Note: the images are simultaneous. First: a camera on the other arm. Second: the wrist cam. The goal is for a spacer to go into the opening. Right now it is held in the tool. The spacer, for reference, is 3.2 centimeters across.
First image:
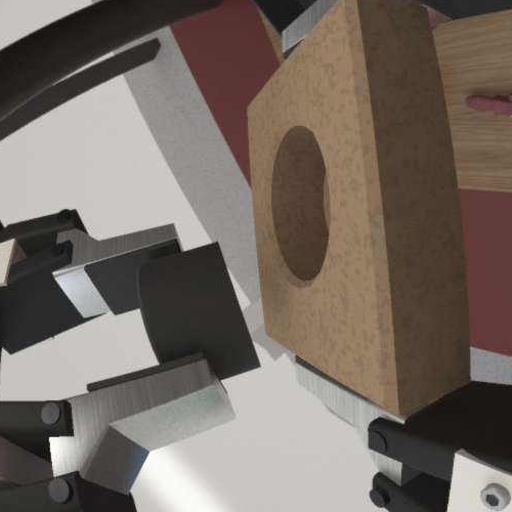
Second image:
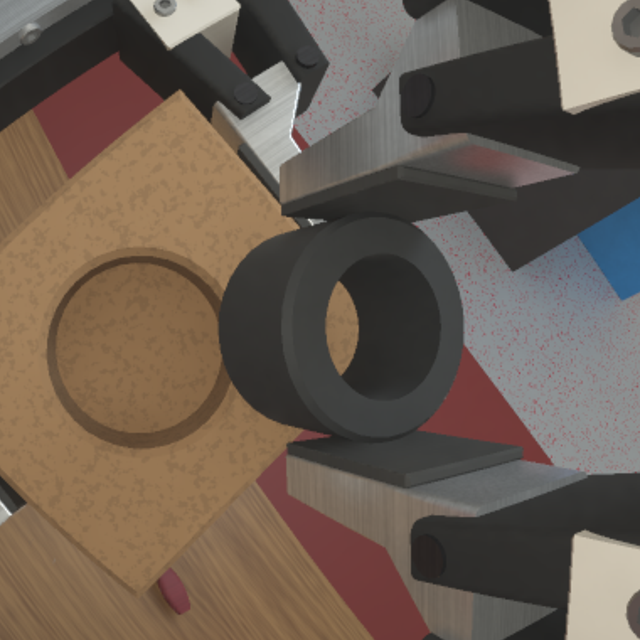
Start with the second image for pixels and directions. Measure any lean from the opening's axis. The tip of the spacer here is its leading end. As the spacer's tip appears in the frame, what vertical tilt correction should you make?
Tip tilted up
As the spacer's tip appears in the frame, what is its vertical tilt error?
Tip tilted down
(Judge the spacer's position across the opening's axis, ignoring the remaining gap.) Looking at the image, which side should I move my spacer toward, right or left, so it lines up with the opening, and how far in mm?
Left, 27 mm
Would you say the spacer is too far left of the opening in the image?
No
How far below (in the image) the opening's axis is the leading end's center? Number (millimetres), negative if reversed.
-4
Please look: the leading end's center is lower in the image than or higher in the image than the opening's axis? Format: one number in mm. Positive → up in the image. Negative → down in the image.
4
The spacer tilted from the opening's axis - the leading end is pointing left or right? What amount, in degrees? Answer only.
14.9 degrees left
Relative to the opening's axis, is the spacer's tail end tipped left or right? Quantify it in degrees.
14.9 degrees right
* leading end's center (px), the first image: (237, 304)
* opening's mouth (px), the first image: (290, 203)
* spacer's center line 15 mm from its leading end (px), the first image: (179, 322)
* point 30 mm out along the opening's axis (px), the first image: (146, 211)
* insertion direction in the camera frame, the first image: [0.87, -0.05, 0.48]
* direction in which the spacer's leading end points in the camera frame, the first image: [0.90, -0.27, 0.35]
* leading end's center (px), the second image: (308, 328)
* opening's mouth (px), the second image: (141, 353)
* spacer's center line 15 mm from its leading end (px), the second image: (364, 327)
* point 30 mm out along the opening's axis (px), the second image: (148, 367)
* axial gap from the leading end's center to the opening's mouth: 10 mm
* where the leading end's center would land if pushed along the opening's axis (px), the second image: (292, 327)
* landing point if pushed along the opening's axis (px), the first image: (277, 299)
